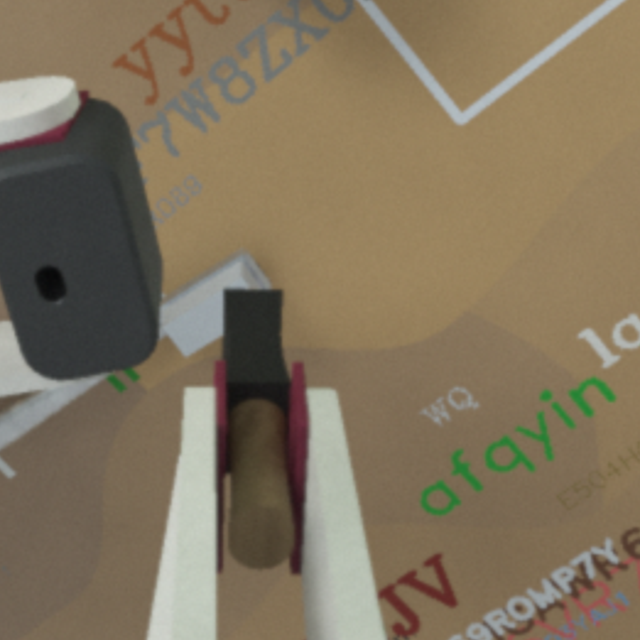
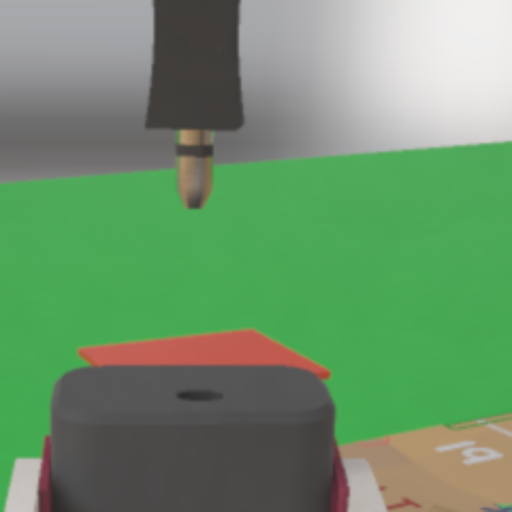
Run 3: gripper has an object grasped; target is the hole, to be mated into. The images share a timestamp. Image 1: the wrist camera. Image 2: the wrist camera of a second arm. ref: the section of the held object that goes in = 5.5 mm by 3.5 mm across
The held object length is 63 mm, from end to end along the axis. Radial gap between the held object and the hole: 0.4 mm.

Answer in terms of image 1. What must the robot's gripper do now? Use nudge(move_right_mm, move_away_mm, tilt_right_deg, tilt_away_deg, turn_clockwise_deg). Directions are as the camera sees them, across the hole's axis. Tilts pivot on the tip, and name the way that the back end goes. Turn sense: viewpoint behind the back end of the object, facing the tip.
nudge(-30.2, 9.4, 0, 0, -13)
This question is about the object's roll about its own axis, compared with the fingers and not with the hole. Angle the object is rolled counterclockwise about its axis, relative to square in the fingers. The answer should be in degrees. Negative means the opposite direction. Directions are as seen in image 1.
0
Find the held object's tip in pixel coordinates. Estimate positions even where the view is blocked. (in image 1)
(250, 296)
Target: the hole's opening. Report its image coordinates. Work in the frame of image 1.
(50, 284)
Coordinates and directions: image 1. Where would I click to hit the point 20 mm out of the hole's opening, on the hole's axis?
(38, 341)
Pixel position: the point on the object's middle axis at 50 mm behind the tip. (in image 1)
(258, 476)
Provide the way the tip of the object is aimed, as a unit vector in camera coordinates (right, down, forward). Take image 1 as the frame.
[0.02, -0.50, 0.86]
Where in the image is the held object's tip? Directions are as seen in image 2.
(193, 208)
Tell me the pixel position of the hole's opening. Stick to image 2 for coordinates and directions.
(200, 394)
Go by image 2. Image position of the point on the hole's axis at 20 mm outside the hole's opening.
(203, 243)
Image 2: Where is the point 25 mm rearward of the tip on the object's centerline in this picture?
(196, 28)
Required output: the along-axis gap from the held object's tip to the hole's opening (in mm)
18.6 mm
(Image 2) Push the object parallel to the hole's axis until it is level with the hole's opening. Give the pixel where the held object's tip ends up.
(192, 330)
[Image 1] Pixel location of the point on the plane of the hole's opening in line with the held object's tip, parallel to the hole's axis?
(247, 246)
